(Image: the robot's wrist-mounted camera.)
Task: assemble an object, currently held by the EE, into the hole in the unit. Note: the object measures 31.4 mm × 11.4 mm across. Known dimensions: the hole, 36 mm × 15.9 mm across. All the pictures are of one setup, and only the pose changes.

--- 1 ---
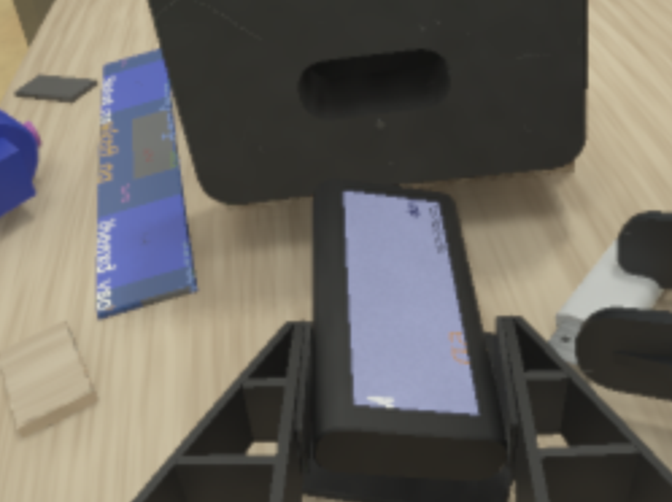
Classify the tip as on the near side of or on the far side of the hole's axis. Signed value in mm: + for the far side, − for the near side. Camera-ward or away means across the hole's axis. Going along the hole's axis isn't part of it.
14.7
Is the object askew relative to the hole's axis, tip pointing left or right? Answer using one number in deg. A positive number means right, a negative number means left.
-2
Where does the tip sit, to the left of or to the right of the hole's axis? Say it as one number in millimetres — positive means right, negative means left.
1.5
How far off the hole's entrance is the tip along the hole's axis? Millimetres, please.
29.6 mm

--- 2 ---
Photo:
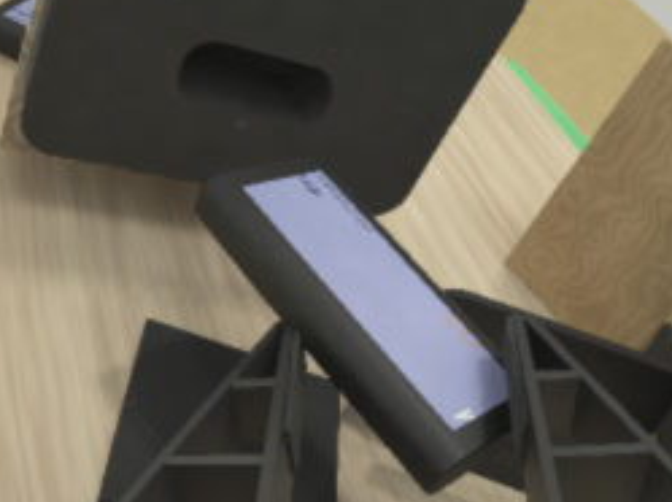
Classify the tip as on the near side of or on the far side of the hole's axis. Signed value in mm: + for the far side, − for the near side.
3.9
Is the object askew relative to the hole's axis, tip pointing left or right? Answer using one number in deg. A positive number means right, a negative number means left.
-22
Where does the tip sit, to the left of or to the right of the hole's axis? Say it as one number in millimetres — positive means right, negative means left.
-4.8
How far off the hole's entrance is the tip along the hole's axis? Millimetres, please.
29.4 mm

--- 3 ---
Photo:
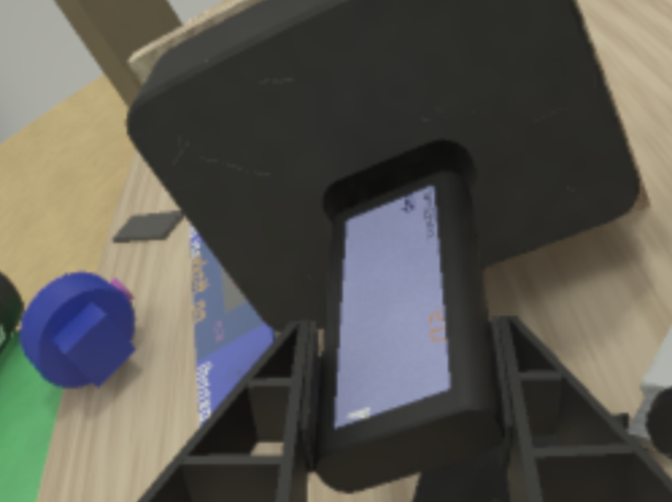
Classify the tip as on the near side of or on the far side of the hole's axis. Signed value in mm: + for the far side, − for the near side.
1.1
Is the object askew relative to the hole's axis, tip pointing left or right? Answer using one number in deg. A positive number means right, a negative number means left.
0
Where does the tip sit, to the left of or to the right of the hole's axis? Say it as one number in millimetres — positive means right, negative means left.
0.5
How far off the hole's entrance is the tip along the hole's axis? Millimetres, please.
7.4 mm

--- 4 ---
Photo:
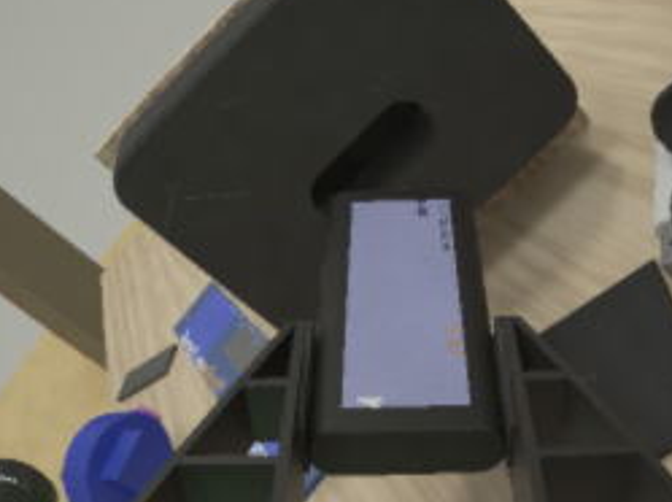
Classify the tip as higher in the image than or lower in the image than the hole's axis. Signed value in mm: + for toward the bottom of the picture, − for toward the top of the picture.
3.4
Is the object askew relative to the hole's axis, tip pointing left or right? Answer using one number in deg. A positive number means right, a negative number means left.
14
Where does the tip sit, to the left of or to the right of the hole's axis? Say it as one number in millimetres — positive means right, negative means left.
0.2
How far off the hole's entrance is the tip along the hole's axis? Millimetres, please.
25.4 mm

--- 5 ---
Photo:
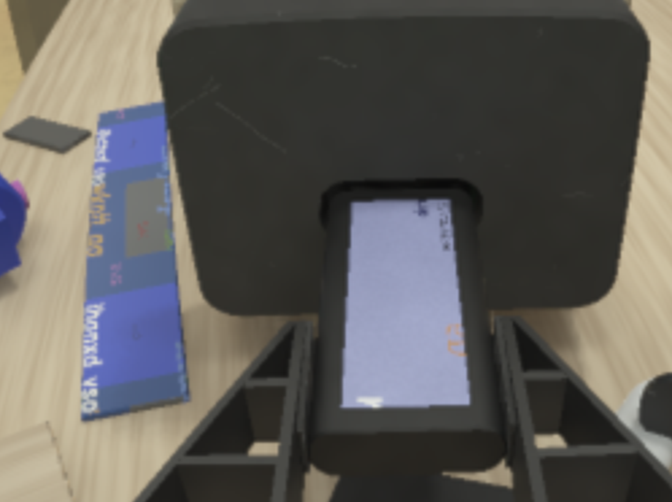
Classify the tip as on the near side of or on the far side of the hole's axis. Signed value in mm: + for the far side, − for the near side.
0.0
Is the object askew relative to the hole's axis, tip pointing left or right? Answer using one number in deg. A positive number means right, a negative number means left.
0
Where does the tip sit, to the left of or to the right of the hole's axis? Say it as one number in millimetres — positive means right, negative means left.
0.0
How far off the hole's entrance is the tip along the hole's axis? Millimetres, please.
0.2 mm

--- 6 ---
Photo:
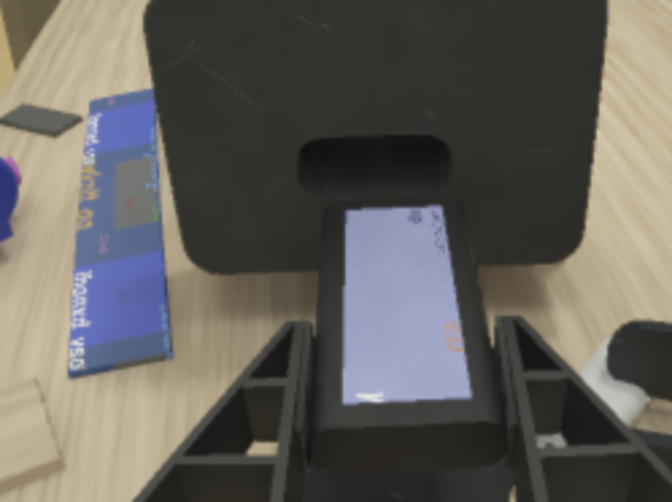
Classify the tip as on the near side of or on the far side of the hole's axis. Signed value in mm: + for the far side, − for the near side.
5.8
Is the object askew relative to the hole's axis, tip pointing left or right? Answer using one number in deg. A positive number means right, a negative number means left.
-1
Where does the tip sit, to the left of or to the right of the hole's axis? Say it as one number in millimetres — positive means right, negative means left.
4.3
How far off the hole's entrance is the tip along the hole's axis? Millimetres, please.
13.5 mm

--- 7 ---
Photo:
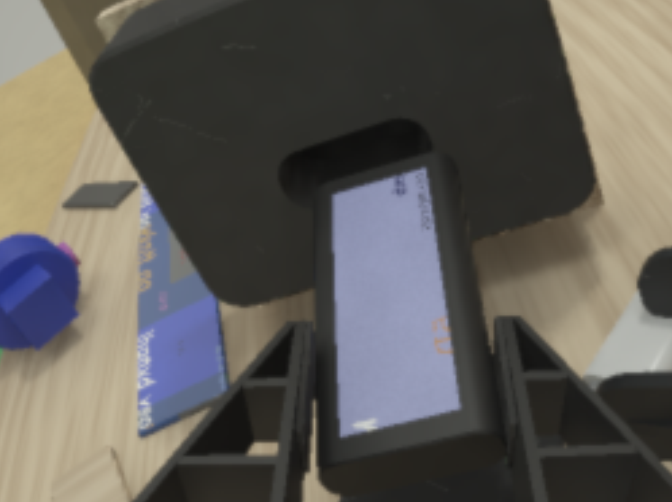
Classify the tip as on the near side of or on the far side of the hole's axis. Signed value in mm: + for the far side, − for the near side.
-1.2
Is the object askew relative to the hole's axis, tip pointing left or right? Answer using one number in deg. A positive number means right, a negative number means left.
-4
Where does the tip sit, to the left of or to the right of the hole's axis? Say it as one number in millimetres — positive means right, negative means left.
6.9
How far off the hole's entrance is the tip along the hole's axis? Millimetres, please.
10.6 mm

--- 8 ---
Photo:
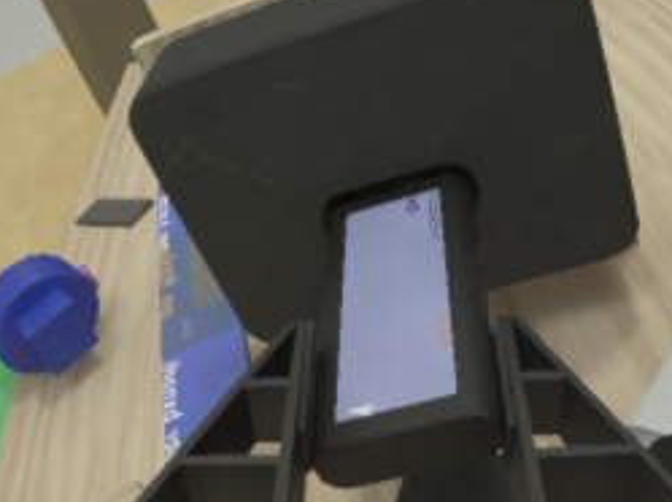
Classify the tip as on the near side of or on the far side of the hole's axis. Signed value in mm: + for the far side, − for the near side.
-0.9
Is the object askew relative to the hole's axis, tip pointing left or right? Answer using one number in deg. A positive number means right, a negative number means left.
0
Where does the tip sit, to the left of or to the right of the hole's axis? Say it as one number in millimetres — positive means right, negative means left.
0.1
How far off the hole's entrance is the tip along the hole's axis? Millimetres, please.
2.4 mm
